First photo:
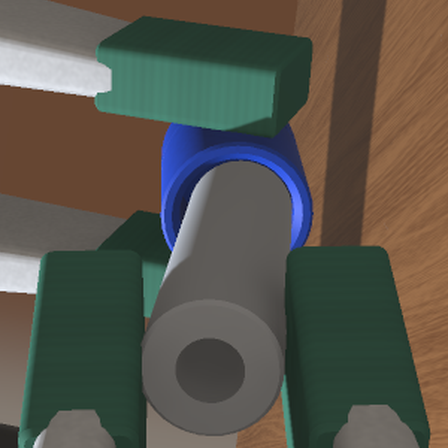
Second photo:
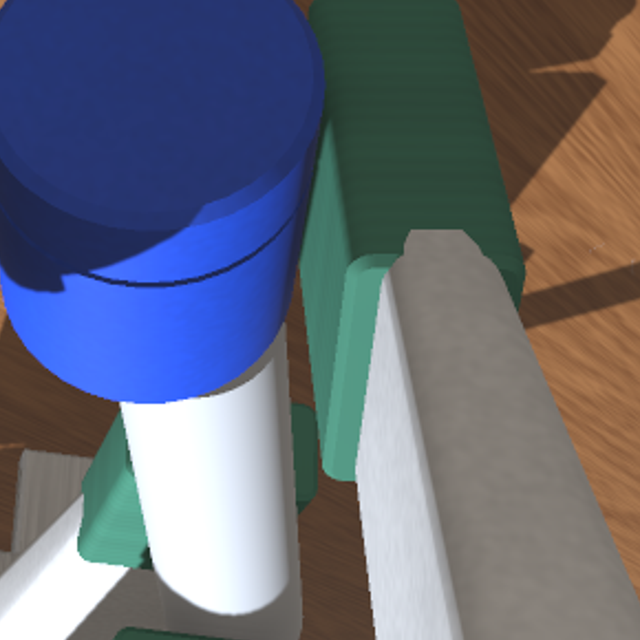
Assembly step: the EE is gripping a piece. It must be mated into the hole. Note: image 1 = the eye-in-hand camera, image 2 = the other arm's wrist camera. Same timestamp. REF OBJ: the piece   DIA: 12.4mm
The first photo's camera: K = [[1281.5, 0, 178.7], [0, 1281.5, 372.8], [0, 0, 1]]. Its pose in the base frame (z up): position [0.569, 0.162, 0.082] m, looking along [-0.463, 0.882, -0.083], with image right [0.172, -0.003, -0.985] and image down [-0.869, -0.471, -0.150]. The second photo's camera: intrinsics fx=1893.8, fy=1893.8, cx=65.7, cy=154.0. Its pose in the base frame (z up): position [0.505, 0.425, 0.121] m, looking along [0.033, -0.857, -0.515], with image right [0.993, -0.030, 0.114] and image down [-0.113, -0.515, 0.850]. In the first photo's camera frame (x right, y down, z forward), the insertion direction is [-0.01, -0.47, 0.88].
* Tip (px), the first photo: (240, 211)
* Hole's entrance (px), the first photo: (237, 216)
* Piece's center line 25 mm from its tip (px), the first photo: (228, 275)
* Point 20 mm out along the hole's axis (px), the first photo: (245, 281)
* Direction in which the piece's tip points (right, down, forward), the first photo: [0.09, -0.38, 0.92]
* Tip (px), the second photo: (194, 319)
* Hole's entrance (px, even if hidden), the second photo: (146, 270)
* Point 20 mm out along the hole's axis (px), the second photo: (144, 393)
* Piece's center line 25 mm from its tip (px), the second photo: (216, 485)
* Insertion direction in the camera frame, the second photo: [-0.03, -0.51, -0.86]
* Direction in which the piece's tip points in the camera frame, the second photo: [-0.12, -0.60, -0.79]
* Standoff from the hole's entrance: 7.0 mm
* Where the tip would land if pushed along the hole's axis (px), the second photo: (197, 272)
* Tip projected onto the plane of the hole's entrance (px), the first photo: (237, 191)

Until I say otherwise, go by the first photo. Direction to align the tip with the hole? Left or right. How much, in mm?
0.5 mm left

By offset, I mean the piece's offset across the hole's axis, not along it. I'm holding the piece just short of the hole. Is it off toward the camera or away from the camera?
It's off toward the camera.

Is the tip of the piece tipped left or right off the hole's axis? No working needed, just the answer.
Right

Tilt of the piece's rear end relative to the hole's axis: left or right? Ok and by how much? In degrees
5 degrees left

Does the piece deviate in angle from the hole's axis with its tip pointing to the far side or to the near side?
Far side

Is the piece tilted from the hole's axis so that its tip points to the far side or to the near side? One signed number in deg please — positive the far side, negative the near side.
7

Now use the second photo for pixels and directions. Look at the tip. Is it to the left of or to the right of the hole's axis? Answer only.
Right
